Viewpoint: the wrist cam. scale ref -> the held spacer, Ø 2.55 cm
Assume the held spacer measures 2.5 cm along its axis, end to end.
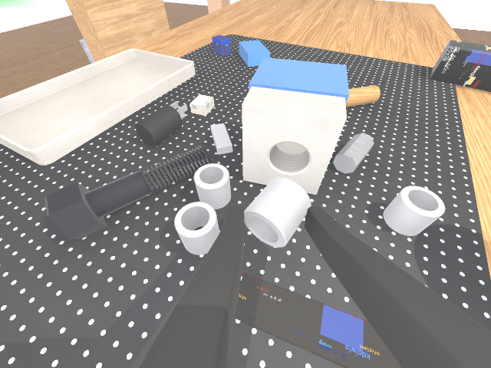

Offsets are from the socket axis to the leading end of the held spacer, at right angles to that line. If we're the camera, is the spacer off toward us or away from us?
toward us
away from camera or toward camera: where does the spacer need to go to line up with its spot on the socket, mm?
away from camera, 11.2 mm
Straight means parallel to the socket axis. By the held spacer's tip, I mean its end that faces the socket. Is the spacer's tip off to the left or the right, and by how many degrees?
The right, 22.1°
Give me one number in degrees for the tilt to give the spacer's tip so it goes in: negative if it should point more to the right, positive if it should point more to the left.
+22.1°
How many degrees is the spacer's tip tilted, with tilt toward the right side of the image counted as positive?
22.1°
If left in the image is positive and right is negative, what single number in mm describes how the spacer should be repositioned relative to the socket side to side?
+4.2 mm
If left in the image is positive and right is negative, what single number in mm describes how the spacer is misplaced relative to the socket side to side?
-4.2 mm
